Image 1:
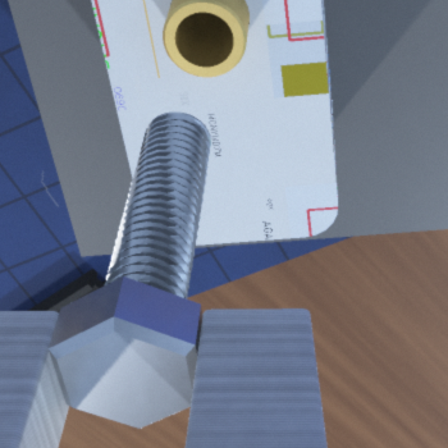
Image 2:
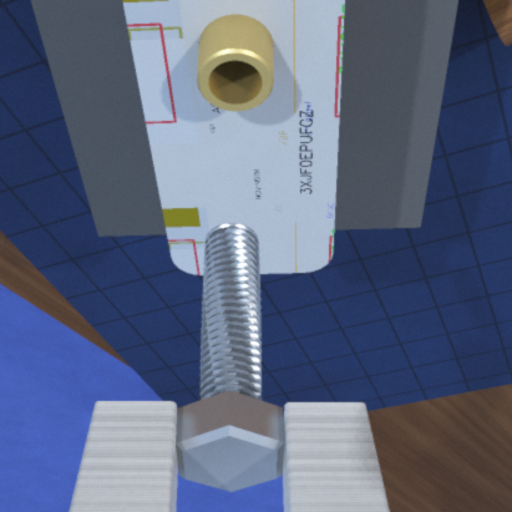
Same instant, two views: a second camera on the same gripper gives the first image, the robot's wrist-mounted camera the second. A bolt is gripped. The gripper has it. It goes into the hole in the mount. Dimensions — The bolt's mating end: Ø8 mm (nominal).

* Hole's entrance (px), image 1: (204, 40)
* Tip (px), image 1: (178, 138)
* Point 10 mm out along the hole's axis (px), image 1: (197, 69)
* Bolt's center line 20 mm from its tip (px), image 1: (154, 250)
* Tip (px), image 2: (231, 241)
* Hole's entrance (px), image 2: (235, 82)
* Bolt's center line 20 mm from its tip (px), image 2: (231, 350)
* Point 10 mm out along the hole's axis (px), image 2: (234, 125)
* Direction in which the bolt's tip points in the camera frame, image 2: [-0.01, -0.79, 0.62]
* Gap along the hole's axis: 32 mm
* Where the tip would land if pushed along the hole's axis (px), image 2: (235, 90)
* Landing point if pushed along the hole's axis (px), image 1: (203, 30)

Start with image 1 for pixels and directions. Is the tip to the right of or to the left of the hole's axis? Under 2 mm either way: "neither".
neither

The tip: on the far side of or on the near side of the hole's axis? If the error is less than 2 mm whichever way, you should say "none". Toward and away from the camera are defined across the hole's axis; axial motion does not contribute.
none

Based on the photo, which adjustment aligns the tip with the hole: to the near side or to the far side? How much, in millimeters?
1 mm to the far side

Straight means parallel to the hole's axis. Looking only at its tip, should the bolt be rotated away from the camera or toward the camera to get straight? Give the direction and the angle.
Away from the camera, 5°

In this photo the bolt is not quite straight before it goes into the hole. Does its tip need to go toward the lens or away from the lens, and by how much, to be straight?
Away from the lens, 5°

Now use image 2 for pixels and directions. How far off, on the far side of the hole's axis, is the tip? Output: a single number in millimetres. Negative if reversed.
2

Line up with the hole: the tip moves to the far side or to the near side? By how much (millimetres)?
2 mm to the near side
